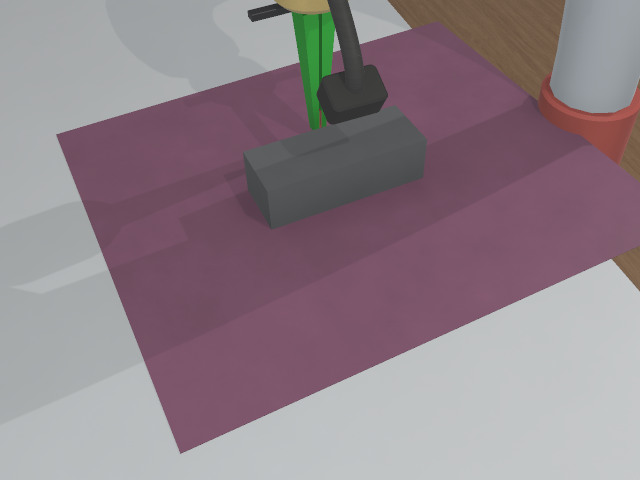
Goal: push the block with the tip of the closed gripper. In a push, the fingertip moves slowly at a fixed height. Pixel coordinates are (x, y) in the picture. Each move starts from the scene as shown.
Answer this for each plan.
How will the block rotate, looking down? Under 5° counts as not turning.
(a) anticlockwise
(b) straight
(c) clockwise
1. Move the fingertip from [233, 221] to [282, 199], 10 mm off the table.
b
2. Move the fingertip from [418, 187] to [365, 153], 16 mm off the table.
a
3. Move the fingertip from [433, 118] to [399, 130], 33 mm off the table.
b
